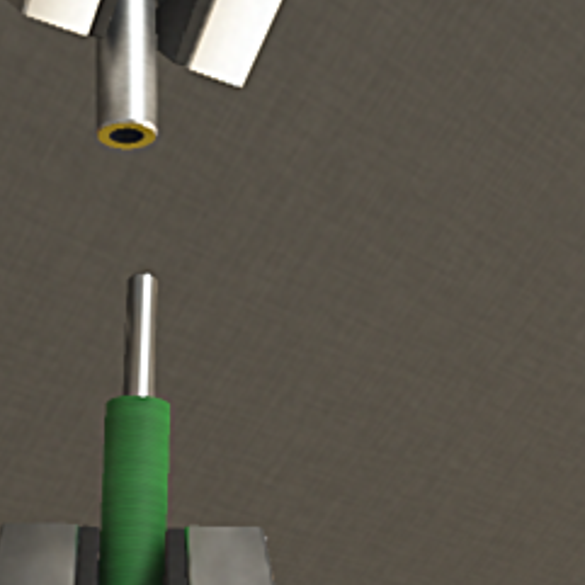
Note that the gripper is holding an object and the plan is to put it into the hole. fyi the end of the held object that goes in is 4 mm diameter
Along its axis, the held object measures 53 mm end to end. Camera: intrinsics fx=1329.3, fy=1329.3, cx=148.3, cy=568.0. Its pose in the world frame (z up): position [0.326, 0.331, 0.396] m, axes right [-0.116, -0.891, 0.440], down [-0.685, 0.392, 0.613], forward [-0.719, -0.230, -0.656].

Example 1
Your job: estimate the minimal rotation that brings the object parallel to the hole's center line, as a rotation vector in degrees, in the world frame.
[1, -4, 4]

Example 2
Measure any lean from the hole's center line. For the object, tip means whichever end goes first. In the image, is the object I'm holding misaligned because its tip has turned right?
Yes

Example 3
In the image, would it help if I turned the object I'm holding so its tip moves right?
No

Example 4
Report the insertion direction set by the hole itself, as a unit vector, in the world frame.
[0.59, -0.41, -0.70]

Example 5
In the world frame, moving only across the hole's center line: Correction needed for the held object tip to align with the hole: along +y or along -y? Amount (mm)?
1.6 mm +y

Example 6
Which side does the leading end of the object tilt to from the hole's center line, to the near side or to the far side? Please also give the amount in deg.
5° to the far side

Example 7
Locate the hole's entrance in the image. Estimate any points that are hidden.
(126, 135)

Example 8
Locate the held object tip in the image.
(142, 277)

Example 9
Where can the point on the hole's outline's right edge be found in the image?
(144, 135)

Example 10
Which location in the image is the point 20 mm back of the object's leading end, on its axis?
(137, 421)

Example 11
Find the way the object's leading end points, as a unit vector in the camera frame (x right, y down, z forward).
[0.03, -0.98, 0.22]

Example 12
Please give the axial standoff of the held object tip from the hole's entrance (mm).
20.0

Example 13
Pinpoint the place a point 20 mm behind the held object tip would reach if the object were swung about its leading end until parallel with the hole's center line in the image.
(144, 424)

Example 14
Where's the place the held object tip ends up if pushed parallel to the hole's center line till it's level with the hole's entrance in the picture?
(141, 133)

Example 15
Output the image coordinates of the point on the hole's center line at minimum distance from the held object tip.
(128, 278)

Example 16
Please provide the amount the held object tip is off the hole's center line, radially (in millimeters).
2.0
